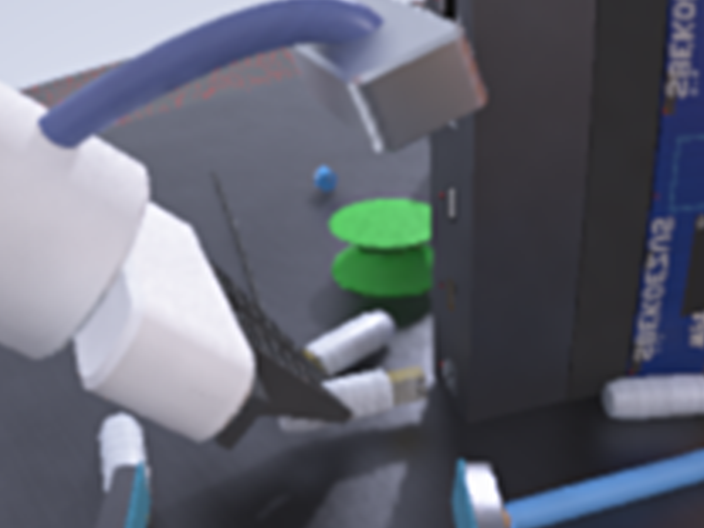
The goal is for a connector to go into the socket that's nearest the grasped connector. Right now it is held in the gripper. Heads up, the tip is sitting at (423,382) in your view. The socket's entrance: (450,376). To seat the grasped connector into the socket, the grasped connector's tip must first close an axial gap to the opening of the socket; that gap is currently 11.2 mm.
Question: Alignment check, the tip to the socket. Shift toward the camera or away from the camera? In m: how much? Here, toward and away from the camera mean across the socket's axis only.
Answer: Unclear from this view: probably between 0.0060 m toward and 0.0110 m away. I'd look again from closer, or from another side.
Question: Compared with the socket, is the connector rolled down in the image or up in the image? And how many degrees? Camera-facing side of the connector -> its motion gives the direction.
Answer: Unclear from this view: probably between 33° up and 19° down. I'd look again from closer, or from another side.
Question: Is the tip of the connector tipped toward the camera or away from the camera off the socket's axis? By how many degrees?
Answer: Hard to tell from this view: somewhere between 17° toward and 11° away. I'd look again from closer, or from another side.
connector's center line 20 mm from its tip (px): (373,393)
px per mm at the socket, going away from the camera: 0.9
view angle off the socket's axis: 70°
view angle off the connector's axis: 72°
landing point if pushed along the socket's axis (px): (450,376)
